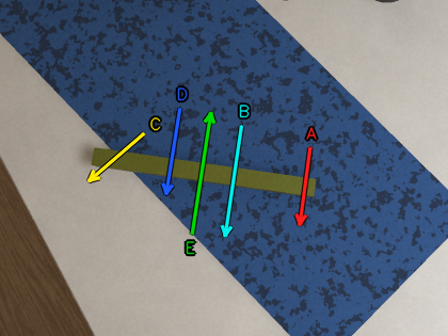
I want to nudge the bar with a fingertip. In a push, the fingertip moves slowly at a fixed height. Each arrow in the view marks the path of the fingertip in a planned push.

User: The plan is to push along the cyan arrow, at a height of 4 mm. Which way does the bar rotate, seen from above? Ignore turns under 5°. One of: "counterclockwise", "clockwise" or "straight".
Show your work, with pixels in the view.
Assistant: The push goes from (241, 126) to (225, 235).
In the view, it goes mostly down.
The center of mass is at (204, 172).
The push's line passes right of the center of mass.
Pushing down, right of the center of mass, turns it clockwise.
Answer: clockwise
